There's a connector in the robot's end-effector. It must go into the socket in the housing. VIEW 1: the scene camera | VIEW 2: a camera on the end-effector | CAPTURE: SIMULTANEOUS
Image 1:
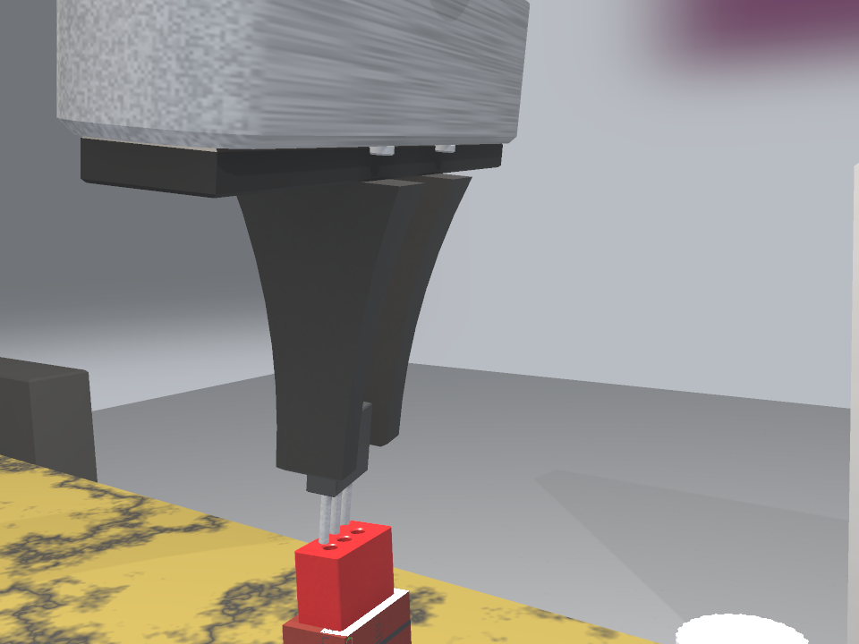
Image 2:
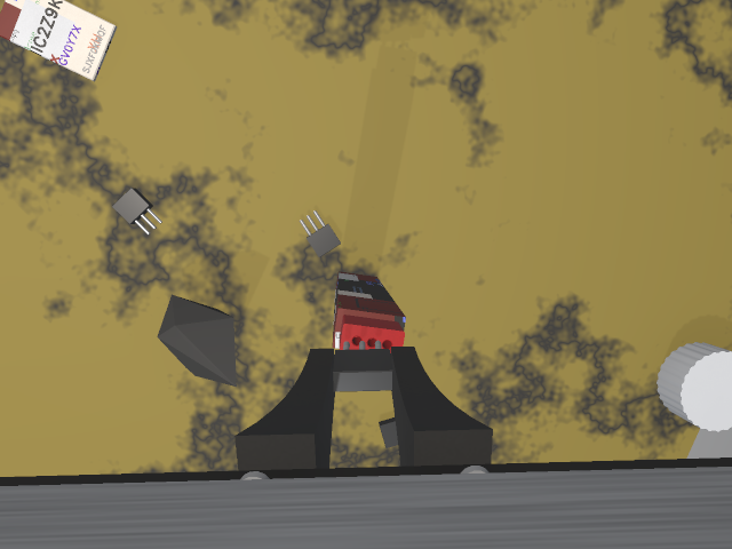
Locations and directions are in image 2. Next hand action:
Tilt the connector's tail end 4 degrees right and 7 degrees closer to the camera, pivoting on its tip. Turn it 10 degrees clockwise, as seen from its tail end. Shift the connector 3.2 mm right and 1.3 mm farther from the camera. Then guide it straight in.
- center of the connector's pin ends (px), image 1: [334, 532]
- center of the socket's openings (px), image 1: [344, 538]
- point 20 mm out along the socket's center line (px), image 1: [339, 442]
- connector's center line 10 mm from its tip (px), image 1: [337, 485]
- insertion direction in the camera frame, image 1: [0.04, 0.99, 0.12]
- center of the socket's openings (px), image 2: [372, 343]
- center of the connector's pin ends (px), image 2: [362, 343]
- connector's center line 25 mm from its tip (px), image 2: [363, 380]
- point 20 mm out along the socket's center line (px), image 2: [377, 361]
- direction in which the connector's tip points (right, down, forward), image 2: [-0.02, -0.25, 0.97]
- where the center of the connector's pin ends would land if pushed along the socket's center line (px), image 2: [361, 341]
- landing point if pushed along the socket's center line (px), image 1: [335, 544]

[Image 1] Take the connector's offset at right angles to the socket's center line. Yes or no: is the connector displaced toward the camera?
Yes
